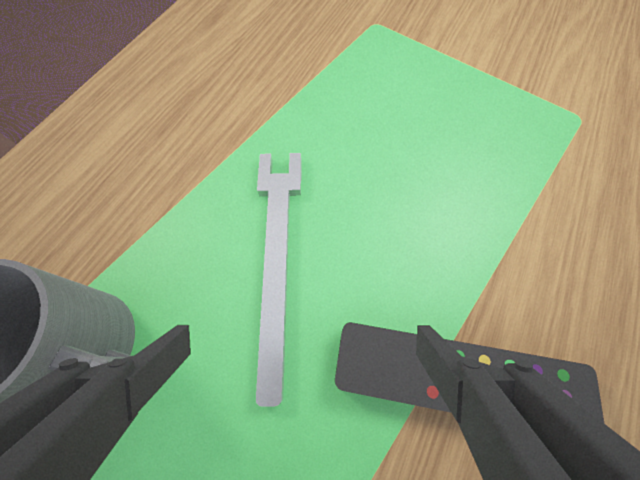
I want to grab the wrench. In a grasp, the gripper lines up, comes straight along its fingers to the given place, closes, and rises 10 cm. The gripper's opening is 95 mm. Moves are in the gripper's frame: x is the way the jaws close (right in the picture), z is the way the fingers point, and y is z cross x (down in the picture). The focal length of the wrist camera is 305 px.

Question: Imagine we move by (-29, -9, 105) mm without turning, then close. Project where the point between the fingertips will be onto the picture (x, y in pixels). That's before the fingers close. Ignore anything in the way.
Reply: (274, 266)

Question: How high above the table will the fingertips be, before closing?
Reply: 10 mm

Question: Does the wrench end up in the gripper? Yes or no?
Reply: Yes
